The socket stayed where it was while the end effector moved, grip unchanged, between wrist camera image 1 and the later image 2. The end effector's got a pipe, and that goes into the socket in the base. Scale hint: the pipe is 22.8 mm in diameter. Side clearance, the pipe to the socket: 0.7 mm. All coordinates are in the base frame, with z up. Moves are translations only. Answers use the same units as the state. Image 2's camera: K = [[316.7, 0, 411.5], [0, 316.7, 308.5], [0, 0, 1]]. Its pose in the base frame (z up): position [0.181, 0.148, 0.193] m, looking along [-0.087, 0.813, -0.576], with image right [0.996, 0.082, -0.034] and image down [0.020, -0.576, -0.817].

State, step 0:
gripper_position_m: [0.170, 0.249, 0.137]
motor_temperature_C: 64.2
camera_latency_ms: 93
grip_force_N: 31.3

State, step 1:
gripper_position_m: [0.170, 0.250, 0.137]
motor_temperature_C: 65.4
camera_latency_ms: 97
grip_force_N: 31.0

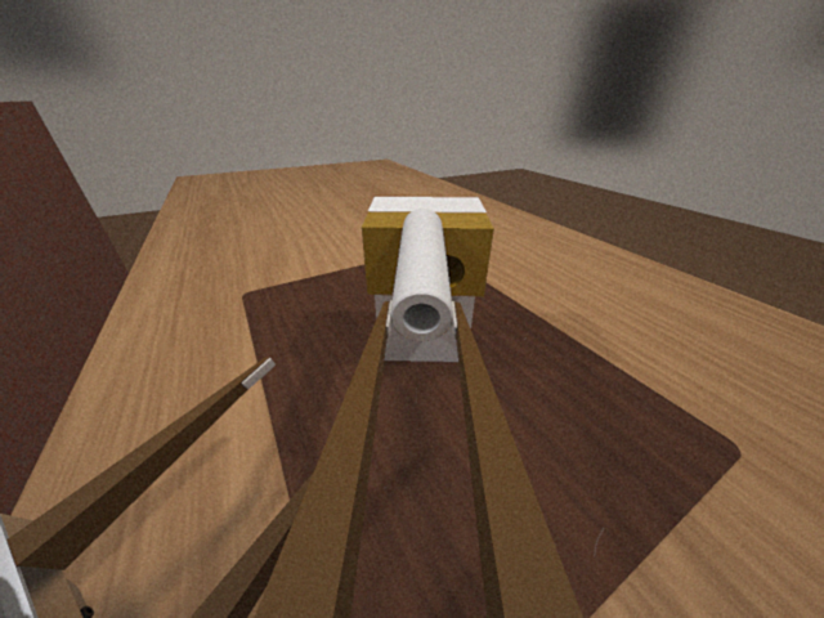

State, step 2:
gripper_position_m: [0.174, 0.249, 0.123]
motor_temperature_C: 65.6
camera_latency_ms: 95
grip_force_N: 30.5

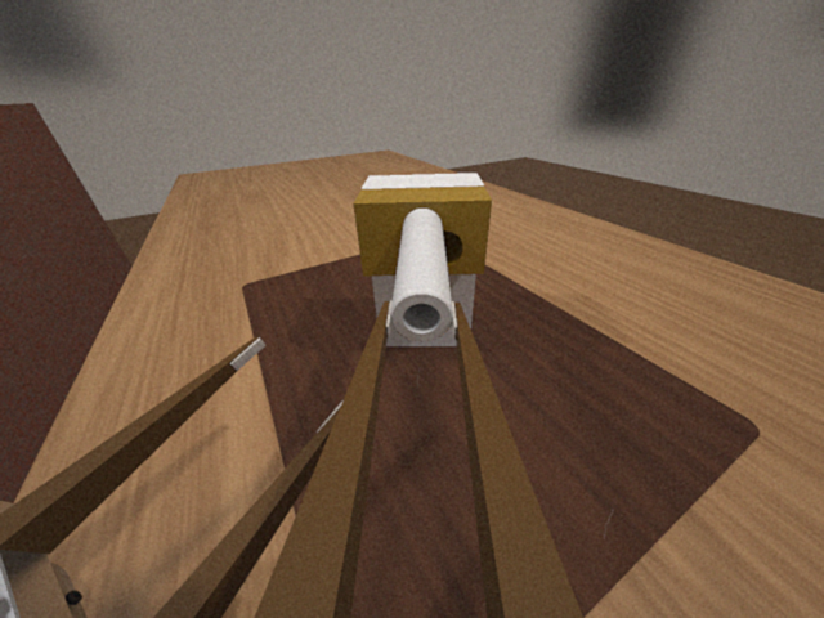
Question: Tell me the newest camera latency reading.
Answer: 95 ms
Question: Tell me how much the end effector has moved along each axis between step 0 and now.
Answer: [0.004, 0.000, -0.014]
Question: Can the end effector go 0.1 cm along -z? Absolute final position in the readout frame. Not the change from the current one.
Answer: [0.174, 0.249, 0.122]
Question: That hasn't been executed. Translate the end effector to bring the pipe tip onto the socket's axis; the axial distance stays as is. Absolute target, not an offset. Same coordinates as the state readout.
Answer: [0.187, 0.250, 0.108]
